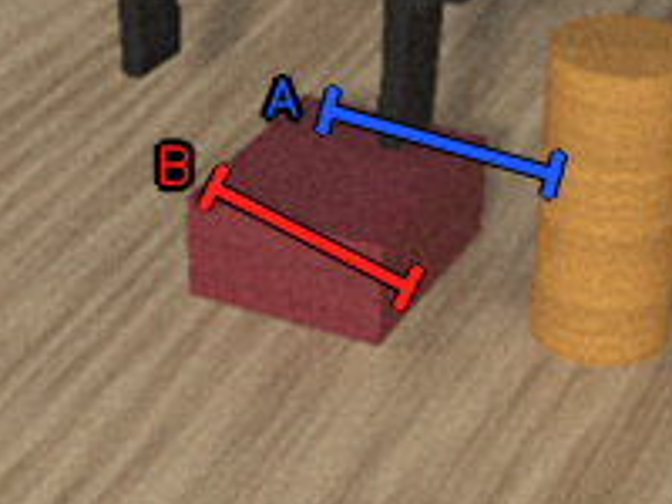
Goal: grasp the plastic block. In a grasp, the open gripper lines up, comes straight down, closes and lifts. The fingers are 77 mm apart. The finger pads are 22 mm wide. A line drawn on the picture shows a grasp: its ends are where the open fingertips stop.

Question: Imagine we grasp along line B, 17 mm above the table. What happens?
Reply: It's held firmly, and lifts cleanly.
